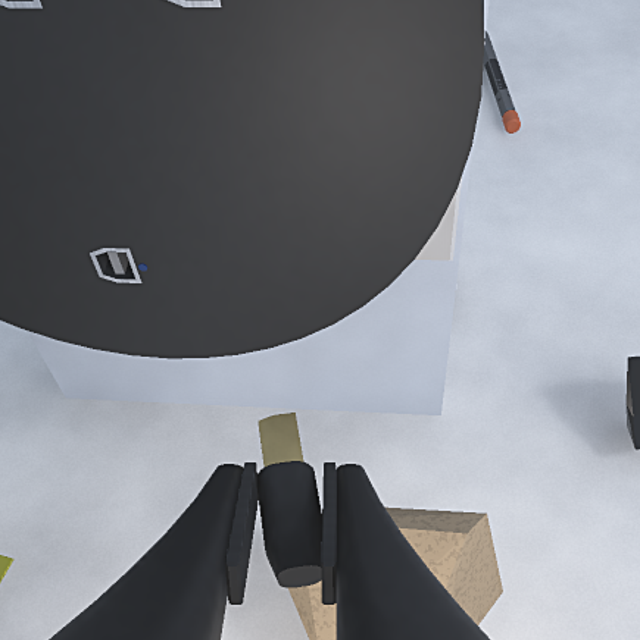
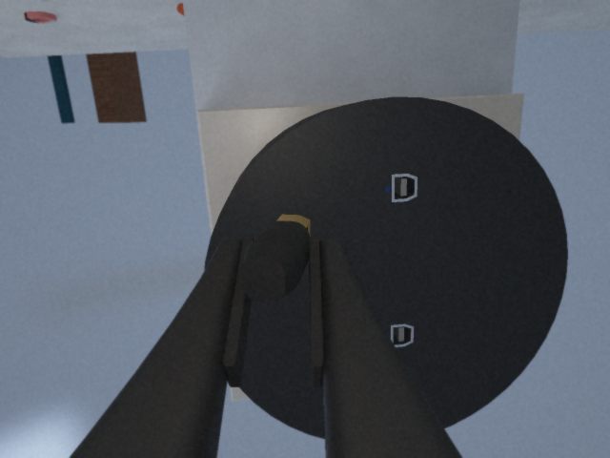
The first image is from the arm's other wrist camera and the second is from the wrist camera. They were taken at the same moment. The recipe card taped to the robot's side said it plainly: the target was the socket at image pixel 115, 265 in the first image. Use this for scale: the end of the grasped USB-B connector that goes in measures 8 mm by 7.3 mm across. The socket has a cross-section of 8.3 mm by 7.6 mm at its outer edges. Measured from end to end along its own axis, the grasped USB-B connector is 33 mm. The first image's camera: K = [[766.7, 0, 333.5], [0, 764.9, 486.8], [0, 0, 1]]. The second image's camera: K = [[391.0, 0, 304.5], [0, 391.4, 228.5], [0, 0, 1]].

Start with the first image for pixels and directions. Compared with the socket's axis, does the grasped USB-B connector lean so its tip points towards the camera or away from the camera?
Away
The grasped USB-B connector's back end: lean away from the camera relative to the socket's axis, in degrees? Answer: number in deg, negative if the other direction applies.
-6
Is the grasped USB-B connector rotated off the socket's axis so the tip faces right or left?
Left
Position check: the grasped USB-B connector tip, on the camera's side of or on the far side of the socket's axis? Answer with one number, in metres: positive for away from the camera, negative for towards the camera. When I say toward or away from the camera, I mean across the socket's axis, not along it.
-0.0167
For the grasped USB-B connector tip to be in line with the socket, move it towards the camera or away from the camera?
Away
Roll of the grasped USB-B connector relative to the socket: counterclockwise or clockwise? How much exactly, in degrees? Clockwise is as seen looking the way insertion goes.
Clockwise, 3 degrees
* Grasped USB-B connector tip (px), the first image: (277, 426)
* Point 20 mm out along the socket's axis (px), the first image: (93, 331)
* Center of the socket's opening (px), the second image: (404, 187)
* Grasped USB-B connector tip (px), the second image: (296, 229)
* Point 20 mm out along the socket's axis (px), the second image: (425, 197)
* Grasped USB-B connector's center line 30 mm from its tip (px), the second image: (267, 274)
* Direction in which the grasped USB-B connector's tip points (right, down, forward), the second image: [0.16, -0.28, 0.95]
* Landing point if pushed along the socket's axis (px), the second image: (287, 198)
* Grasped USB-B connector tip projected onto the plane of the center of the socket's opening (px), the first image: (303, 268)
